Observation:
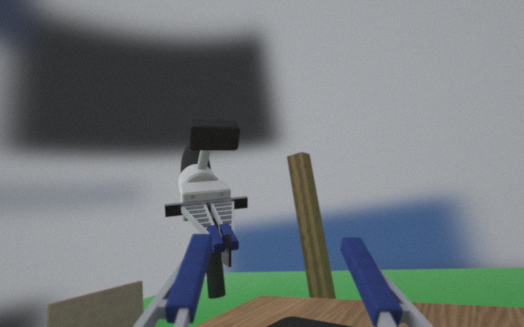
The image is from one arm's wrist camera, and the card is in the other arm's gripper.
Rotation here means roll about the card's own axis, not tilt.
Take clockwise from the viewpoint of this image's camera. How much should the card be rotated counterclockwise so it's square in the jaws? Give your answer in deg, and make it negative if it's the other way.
6
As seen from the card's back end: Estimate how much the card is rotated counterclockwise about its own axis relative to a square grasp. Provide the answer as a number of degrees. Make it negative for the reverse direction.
6
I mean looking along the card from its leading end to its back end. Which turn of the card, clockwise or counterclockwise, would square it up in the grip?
Counterclockwise
